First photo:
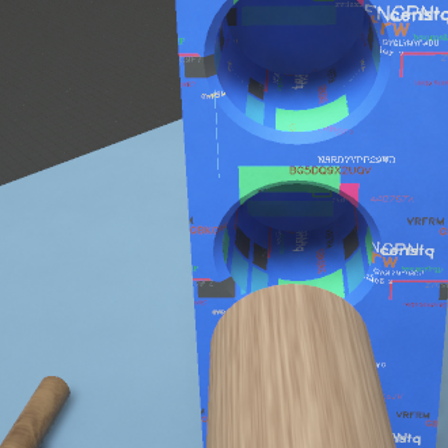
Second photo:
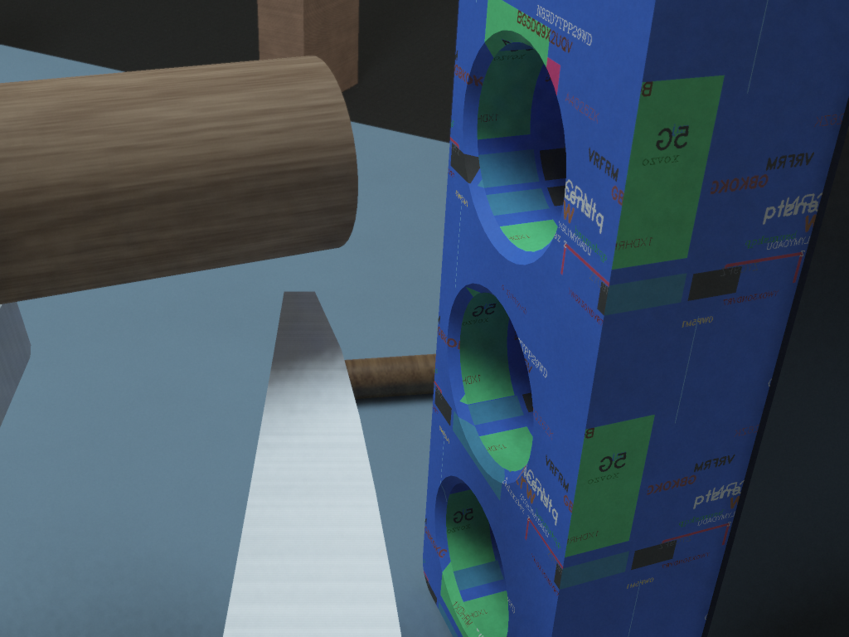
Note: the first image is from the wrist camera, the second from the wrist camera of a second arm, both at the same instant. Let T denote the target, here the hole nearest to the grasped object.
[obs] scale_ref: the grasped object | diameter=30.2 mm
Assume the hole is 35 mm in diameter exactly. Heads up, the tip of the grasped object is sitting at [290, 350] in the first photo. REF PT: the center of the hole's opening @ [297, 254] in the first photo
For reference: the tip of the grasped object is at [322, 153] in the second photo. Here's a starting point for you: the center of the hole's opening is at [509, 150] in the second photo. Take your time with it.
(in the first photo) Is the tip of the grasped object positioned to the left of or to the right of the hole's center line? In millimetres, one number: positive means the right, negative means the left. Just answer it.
-2

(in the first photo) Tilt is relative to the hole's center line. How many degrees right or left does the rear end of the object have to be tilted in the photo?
4° left.

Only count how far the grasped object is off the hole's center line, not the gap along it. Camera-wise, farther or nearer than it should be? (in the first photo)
Nearer

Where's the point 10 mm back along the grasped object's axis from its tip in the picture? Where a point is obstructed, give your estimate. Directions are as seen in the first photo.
[294, 391]

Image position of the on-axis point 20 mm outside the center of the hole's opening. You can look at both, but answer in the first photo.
[299, 314]

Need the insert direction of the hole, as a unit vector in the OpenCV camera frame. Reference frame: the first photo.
[0.05, -0.34, 0.94]

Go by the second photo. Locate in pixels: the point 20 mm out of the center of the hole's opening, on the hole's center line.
[398, 162]

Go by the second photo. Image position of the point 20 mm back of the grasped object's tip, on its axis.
[197, 169]

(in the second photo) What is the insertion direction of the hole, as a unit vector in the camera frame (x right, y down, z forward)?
[0.93, -0.15, 0.34]

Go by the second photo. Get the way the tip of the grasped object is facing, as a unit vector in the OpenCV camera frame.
[0.90, -0.18, 0.39]

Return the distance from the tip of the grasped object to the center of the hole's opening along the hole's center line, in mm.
32

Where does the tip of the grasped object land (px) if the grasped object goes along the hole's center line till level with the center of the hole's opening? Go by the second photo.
[505, 135]

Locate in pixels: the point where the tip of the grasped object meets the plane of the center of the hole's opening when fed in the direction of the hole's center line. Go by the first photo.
[289, 247]

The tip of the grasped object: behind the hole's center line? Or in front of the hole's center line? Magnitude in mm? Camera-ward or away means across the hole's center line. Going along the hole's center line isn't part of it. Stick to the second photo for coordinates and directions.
1 mm behind

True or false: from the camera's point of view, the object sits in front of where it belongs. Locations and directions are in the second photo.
False
